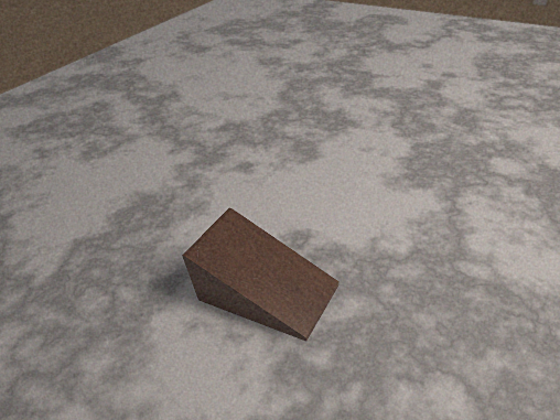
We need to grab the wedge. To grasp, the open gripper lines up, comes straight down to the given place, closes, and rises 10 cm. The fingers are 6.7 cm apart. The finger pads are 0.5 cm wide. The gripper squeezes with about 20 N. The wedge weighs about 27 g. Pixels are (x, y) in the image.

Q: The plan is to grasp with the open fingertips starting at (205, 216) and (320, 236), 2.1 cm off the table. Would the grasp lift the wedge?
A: No
